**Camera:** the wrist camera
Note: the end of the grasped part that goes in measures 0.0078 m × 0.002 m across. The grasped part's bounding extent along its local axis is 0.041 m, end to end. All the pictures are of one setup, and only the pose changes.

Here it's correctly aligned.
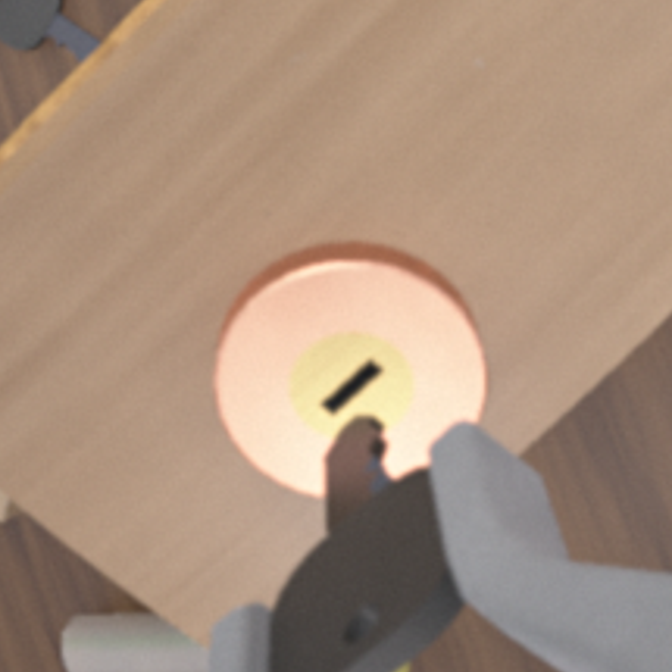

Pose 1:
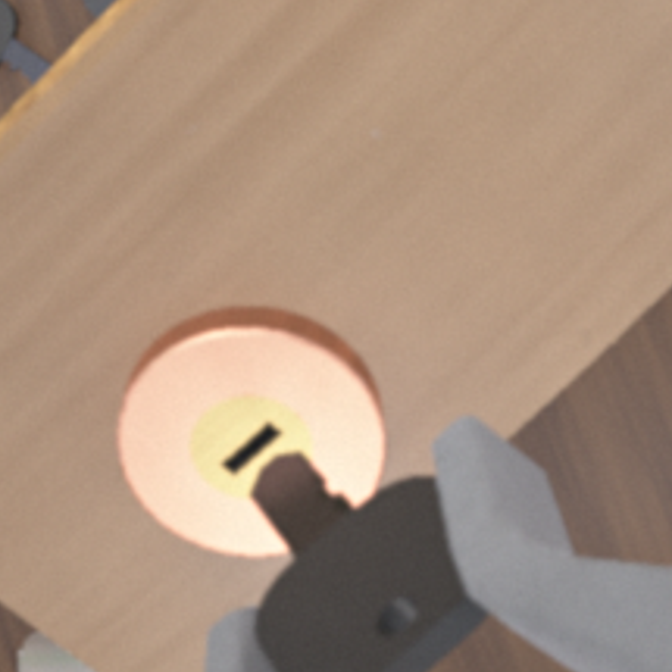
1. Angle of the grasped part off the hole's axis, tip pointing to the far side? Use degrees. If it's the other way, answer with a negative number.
8
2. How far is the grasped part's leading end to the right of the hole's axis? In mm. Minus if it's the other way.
2.5
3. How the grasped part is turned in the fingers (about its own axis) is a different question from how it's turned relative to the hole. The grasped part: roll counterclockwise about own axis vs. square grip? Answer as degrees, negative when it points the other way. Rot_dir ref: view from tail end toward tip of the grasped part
-10
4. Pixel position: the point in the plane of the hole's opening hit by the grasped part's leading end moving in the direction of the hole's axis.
(274, 419)
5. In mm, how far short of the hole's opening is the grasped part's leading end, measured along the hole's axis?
10.8 mm

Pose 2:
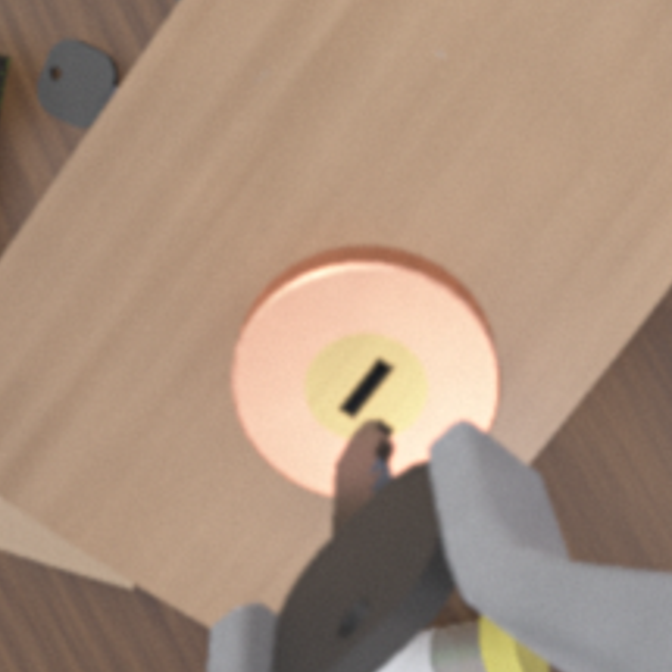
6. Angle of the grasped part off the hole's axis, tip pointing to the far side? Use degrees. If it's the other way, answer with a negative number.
0
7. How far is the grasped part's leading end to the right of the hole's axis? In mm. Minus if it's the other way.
0.1
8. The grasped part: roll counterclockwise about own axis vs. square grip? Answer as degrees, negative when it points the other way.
4
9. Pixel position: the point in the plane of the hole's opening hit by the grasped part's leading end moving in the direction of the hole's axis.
(366, 388)
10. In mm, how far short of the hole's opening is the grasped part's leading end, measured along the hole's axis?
11.6 mm

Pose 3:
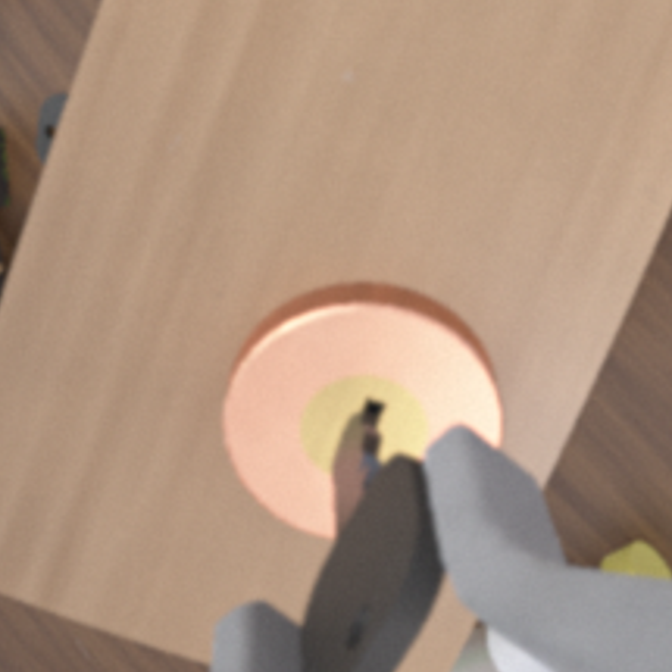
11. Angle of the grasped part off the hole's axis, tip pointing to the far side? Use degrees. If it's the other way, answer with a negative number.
0
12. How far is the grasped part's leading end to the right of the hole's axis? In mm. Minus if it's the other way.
-0.9
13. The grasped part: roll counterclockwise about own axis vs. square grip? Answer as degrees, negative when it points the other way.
18
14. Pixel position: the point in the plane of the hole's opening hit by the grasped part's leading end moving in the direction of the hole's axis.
(354, 405)
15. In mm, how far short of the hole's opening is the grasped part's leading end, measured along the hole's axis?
4.8 mm

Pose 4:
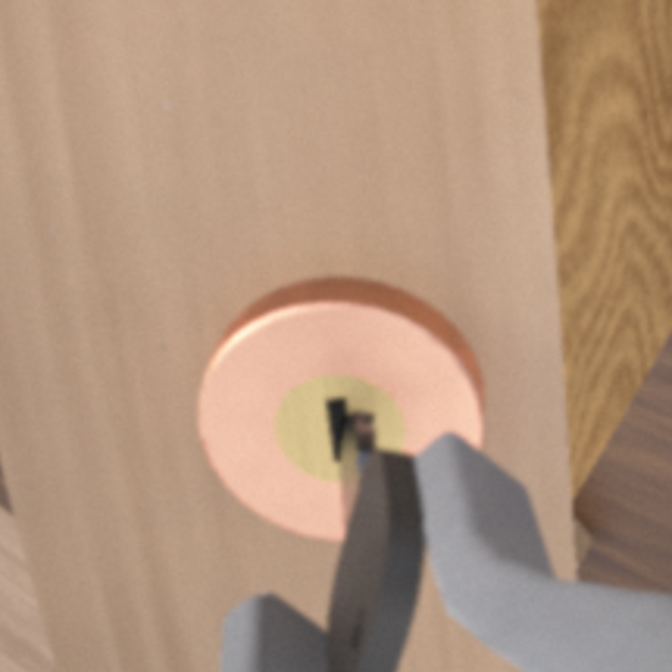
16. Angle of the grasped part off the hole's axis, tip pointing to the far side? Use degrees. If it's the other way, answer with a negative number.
4
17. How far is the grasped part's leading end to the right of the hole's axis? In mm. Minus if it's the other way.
1.6
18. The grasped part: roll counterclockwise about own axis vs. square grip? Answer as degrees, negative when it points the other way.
31
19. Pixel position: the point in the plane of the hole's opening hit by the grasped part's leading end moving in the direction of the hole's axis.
(356, 421)
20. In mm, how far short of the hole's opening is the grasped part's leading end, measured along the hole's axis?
0.9 mm
